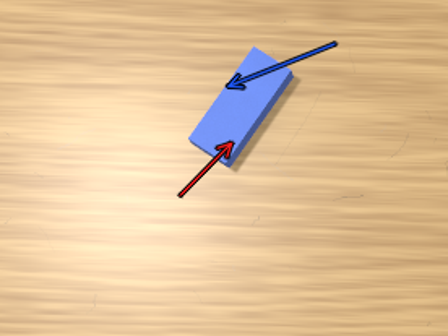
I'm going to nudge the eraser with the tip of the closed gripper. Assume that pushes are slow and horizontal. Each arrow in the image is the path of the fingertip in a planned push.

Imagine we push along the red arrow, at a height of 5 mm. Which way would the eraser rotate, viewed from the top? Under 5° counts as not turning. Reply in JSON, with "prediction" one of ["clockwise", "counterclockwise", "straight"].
{"prediction": "counterclockwise"}
